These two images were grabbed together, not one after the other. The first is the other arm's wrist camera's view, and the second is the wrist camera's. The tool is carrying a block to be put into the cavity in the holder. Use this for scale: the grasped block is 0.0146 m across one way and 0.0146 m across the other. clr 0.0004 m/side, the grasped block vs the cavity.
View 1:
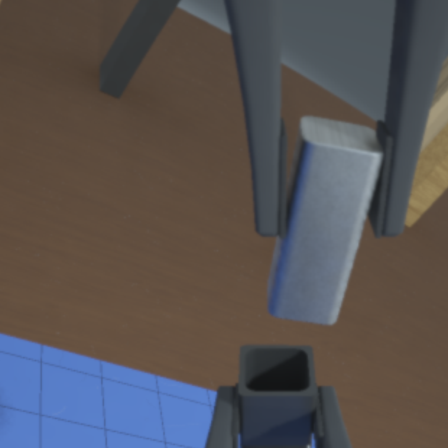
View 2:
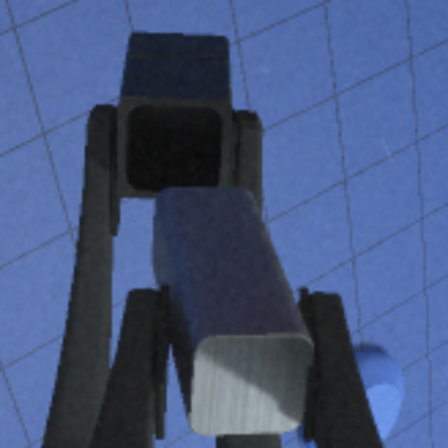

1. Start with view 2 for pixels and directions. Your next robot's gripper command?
Swing the block's tail end 9° left, pivoting on its tip. Shift the block 5 mm left and 3 mm toward the camera. Then guide it straight in.

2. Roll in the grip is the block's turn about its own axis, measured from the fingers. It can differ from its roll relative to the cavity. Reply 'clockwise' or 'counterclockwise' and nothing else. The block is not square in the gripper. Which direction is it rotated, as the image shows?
clockwise

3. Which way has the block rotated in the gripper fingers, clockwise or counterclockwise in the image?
Clockwise
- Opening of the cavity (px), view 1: (276, 369)
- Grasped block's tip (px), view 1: (301, 301)
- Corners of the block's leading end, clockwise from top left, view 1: (267, 277), (332, 287), (337, 327), (267, 317)
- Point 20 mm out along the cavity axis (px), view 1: (278, 300)
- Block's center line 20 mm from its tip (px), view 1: (320, 219)
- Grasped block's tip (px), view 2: (202, 231)
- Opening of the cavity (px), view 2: (173, 149)
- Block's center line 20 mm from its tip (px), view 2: (225, 304)
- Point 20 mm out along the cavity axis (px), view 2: (170, 208)
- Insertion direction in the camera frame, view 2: [0.04, -0.60, 0.80]
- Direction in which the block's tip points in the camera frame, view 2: [-0.12, -0.60, 0.79]
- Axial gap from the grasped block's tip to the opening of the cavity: 22 mm
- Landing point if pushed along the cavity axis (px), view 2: (202, 165)
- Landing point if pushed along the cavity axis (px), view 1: (297, 376)
